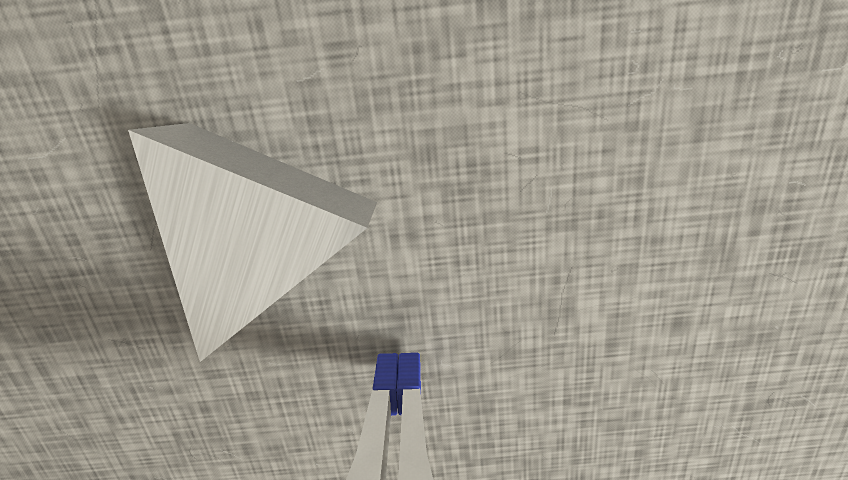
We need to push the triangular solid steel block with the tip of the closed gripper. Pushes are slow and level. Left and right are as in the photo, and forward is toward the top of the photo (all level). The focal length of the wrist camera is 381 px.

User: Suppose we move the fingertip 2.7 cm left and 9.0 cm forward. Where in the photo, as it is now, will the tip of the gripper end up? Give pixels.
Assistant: (308, 130)

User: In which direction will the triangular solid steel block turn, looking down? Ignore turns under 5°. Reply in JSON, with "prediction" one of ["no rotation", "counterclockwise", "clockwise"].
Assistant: {"prediction": "counterclockwise"}
